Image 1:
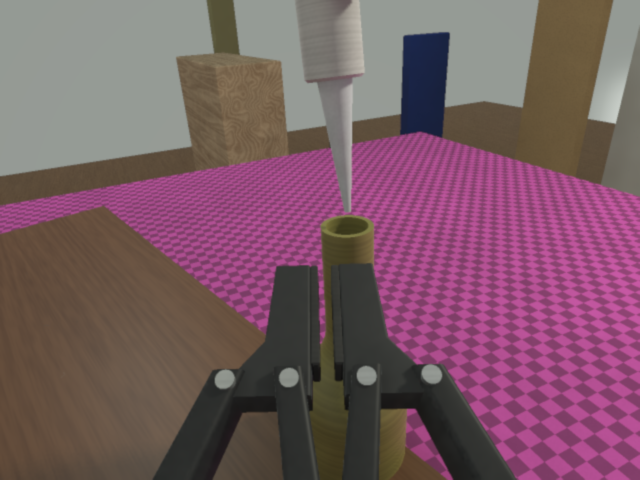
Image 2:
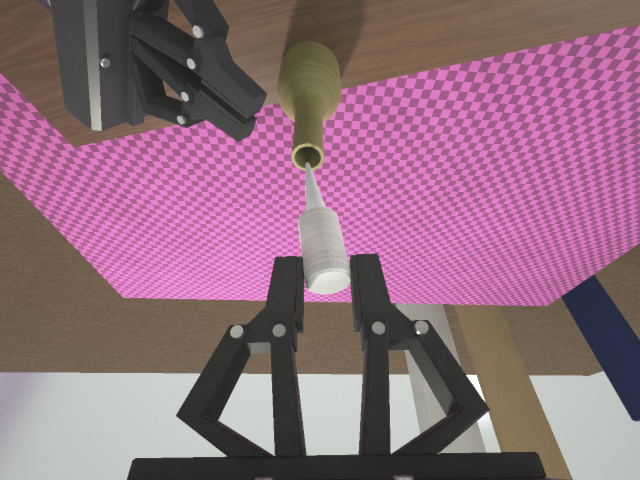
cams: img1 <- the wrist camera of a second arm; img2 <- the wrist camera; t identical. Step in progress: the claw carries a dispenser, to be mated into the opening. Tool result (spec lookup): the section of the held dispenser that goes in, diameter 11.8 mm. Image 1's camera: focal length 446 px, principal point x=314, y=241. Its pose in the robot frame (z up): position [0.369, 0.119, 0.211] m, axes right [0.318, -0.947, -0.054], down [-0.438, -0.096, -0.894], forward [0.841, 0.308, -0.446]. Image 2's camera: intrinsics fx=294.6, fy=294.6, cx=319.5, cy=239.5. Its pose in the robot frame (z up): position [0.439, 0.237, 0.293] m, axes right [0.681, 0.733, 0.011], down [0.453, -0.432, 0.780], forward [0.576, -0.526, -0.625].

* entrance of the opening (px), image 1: x=347, y=225
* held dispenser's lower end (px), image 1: x=347, y=211
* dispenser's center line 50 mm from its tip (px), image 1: x=333, y=65
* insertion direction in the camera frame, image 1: [0.05, 0.89, 0.45]
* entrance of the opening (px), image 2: x=307, y=157
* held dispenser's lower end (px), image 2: x=307, y=164
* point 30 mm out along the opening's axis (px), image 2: x=306, y=191
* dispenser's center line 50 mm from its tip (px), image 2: x=318, y=226
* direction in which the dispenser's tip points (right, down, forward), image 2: [-0.14, -0.77, 0.62]
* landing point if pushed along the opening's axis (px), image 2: x=307, y=158
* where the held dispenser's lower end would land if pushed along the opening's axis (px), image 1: x=348, y=225
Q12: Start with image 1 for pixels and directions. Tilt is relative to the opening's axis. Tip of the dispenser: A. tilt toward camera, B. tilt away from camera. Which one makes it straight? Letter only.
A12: B
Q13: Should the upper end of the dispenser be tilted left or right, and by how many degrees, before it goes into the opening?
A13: Right, 4.2 degrees
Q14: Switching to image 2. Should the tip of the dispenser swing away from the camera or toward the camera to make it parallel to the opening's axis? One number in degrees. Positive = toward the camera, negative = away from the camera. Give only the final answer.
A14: 0.8
